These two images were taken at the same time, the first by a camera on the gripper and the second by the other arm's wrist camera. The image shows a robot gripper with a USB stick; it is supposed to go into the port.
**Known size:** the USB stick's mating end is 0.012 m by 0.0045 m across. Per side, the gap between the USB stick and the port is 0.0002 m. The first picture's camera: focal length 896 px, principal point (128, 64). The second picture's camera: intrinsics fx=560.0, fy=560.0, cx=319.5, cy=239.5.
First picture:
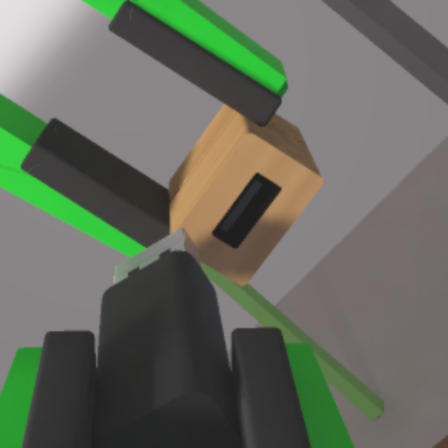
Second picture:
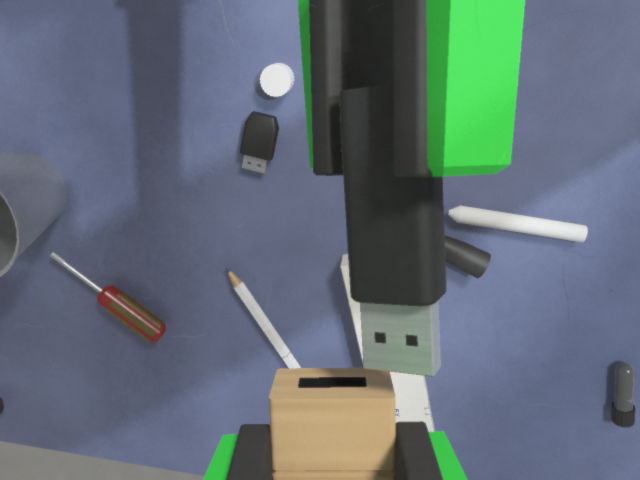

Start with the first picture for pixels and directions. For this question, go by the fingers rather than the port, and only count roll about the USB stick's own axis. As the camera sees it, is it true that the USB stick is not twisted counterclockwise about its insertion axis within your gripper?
No

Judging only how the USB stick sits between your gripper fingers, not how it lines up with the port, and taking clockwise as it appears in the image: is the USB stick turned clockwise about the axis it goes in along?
No

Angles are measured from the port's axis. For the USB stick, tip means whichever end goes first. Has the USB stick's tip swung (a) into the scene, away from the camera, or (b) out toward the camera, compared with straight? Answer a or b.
a

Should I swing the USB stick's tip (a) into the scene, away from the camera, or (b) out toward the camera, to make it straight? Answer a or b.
b

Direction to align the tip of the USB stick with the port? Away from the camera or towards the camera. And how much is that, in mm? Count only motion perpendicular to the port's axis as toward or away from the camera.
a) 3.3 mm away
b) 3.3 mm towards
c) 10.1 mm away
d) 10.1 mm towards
b

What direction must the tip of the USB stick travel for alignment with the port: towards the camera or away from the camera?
towards

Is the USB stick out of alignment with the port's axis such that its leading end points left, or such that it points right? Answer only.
left

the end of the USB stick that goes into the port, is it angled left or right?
left

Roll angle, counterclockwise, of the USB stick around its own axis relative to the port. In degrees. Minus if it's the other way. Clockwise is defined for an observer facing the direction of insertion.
-25

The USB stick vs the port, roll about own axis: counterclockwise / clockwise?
clockwise

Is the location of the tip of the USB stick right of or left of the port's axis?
left

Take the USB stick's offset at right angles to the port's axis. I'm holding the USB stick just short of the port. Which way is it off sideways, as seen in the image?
Left.
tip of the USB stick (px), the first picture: (156, 258)
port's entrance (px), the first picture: (246, 211)
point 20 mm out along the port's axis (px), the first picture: (261, 274)
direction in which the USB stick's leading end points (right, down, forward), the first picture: [0.01, -0.22, 0.98]
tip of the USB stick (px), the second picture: (401, 368)
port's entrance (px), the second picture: (332, 382)
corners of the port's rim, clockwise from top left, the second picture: (299, 377), (365, 376), (367, 387), (297, 388)
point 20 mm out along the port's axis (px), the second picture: (330, 274)
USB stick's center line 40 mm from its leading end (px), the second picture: (390, 120)
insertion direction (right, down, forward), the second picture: [0.02, 0.99, 0.14]
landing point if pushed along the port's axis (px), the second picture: (401, 402)
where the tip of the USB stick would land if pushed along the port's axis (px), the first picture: (156, 240)

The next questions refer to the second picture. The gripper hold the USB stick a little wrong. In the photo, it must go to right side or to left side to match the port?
Left side

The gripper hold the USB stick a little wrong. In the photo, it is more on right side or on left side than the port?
Right side
